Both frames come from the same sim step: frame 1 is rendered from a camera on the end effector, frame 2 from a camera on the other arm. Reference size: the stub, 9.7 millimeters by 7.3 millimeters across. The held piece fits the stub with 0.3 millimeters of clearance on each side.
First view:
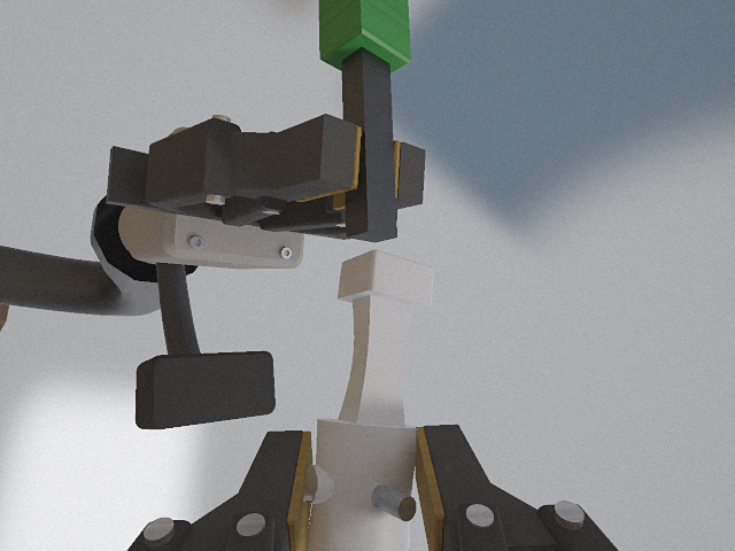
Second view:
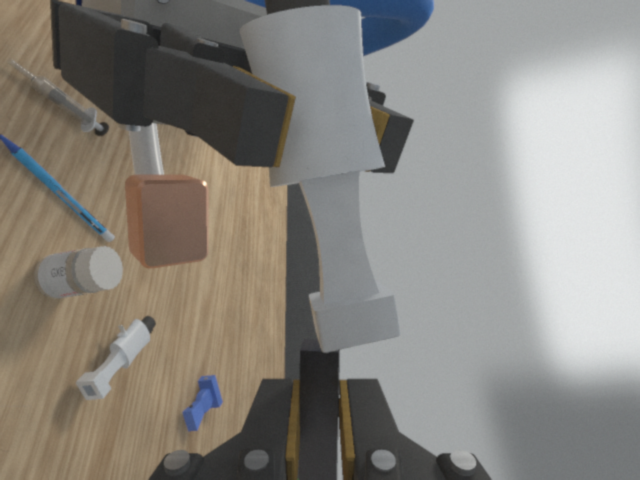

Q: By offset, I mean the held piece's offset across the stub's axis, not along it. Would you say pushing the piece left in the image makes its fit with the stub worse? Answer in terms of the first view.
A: No
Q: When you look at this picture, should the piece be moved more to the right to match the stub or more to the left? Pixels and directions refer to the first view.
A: left
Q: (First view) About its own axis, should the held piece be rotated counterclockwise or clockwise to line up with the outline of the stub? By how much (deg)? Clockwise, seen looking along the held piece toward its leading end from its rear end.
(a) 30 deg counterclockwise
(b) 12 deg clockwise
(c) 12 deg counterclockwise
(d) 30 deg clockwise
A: b
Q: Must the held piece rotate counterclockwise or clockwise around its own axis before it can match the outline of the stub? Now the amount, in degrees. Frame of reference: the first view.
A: Clockwise, 12 deg
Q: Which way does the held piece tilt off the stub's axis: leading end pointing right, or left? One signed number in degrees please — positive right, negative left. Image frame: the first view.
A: 8
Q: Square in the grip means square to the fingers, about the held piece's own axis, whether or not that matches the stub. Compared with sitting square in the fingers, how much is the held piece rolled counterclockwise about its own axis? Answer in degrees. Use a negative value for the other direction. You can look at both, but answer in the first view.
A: -32
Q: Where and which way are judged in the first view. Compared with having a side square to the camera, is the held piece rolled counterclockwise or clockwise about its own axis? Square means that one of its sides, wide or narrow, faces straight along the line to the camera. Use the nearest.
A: Clockwise
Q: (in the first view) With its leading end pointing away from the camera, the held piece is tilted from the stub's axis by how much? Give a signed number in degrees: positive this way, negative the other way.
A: 8
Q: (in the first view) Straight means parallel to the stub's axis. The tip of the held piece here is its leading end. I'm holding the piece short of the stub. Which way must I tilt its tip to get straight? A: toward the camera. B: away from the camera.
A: A
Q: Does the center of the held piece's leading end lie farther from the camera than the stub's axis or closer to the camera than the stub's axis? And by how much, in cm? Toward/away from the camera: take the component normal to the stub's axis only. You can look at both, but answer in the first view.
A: Farther, 0.88 cm
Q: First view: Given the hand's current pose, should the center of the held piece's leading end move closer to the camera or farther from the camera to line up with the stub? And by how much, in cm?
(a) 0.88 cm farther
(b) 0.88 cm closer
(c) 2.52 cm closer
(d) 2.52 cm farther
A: b
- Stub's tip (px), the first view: (372, 237)
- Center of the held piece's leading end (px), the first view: (387, 264)
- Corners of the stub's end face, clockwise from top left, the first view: (346, 237), (368, 231), (397, 237), (375, 242)
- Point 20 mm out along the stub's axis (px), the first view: (375, 323)
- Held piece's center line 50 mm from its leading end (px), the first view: (365, 479)
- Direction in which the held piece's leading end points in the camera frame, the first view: [0.11, -0.96, 0.26]
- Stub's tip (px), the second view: (320, 345)
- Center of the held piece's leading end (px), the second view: (355, 332)
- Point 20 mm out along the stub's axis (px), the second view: (321, 268)
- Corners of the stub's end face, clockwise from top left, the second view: (303, 338), (340, 340), (339, 352), (299, 350)
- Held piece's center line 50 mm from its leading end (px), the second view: (318, 124)
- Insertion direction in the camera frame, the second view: [-0.01, 0.99, 0.14]
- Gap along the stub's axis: 0.52 cm
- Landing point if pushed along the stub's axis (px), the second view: (354, 353)
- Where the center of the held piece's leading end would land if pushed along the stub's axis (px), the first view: (386, 244)
